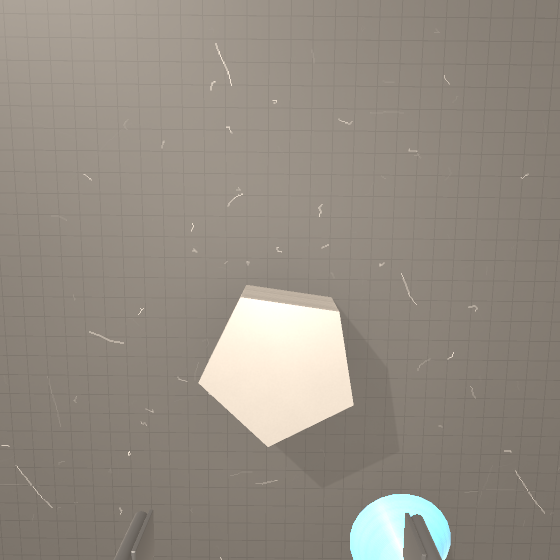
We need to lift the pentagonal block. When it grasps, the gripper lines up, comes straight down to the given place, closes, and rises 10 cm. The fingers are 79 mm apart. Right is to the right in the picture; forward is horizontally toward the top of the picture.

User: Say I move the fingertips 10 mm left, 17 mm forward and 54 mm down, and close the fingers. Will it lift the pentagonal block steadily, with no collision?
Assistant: No

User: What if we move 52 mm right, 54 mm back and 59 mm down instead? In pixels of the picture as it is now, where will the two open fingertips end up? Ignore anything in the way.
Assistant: (307, 556) and (483, 558)
